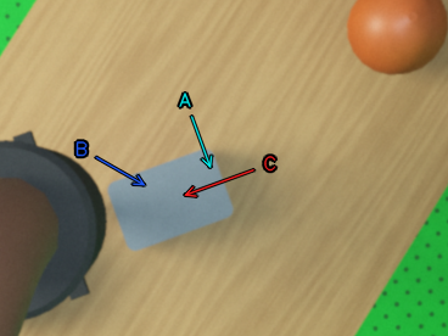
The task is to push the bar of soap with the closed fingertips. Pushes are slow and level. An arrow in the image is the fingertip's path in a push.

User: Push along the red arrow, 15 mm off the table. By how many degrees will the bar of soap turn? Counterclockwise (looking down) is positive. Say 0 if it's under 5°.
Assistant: 0

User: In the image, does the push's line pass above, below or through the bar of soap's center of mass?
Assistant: Through it

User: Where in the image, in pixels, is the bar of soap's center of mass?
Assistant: (169, 199)

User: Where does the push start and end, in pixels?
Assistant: From (253, 170) to (185, 194)
